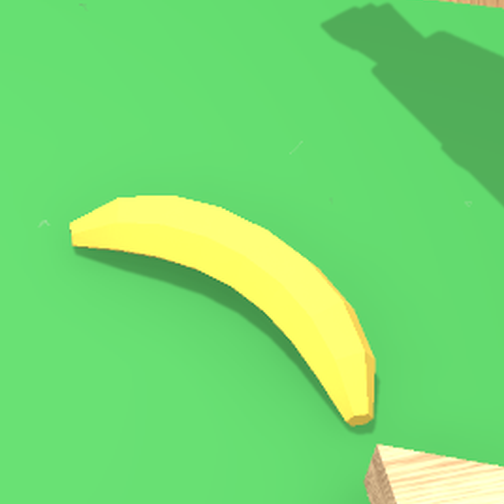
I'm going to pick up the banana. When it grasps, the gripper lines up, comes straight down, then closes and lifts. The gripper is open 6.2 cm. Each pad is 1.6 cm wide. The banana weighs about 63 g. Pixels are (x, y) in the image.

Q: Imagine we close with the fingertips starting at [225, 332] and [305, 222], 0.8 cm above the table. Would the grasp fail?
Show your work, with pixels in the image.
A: Way in: clear.
The fingers overlap it by 1.8 cm from their tips.
Width at the pads: 3.1 cm
Once gripped, the pads press on it head-on.
Weight: about 63 g
Center of mass: [244, 274], 0.7 cm horizontally from the middle of where it's gripped
The pads can hold that.
Answer: No.
